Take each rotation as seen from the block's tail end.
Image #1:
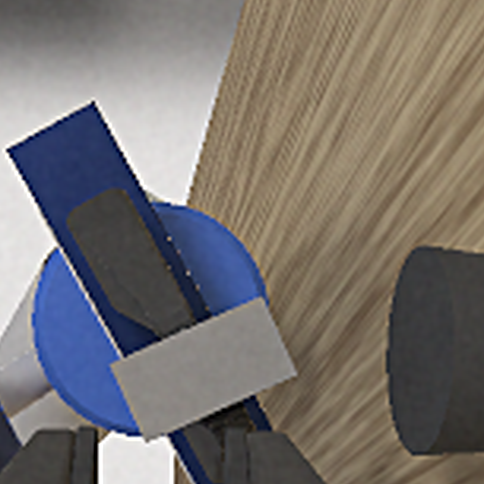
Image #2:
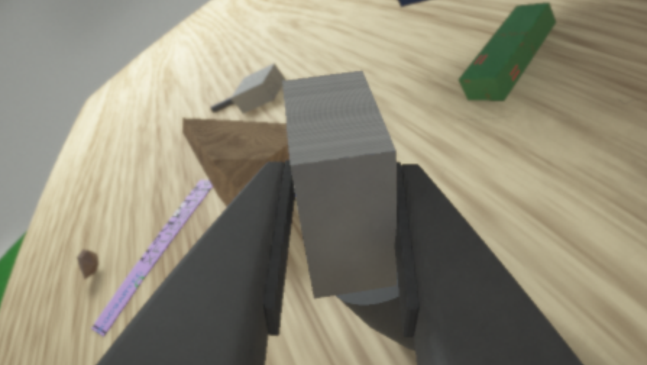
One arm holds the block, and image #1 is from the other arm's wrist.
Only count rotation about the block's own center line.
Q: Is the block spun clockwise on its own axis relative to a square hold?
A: No
